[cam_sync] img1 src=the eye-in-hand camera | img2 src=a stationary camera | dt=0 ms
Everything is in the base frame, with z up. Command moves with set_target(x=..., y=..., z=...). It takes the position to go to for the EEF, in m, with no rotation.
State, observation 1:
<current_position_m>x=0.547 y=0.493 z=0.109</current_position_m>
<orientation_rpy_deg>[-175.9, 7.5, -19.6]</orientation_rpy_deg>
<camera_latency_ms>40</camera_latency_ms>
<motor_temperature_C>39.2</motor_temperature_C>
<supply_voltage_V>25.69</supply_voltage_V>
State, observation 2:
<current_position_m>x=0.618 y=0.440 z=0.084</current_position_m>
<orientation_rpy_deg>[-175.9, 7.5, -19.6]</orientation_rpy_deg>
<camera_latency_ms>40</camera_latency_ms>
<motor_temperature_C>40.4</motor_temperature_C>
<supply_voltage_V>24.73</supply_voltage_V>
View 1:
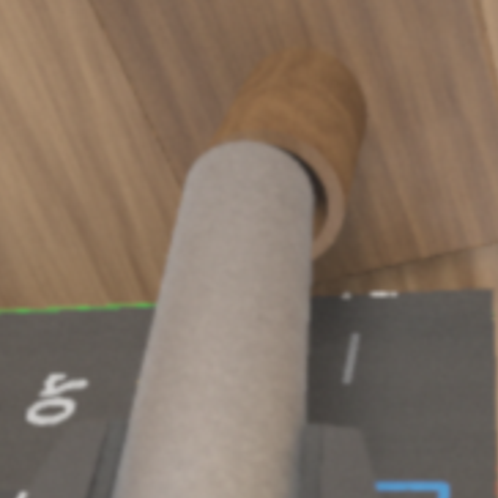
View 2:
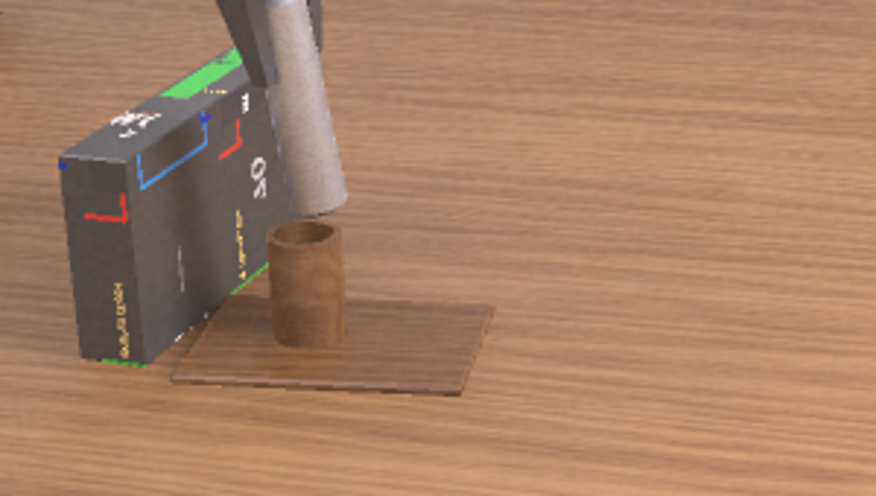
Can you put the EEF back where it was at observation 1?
set_target(x=0.547, y=0.493, z=0.109)
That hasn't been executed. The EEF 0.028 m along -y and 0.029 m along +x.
set_target(x=0.647, y=0.412, z=0.084)
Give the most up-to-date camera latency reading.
40 ms
